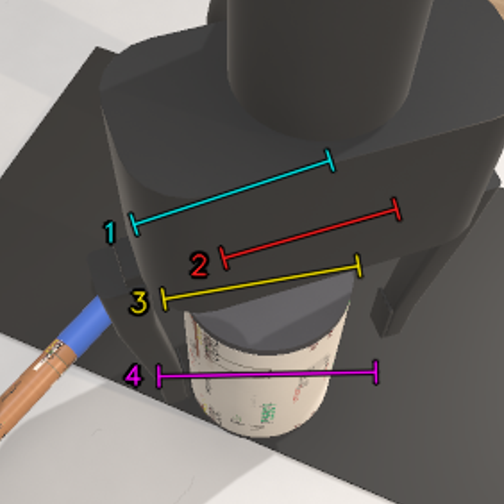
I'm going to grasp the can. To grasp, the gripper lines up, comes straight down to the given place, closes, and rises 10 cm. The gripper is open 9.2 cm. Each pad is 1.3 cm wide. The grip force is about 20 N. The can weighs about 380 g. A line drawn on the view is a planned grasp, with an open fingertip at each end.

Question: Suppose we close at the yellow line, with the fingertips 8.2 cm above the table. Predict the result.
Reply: It's held firmly, and lifts cleanly.
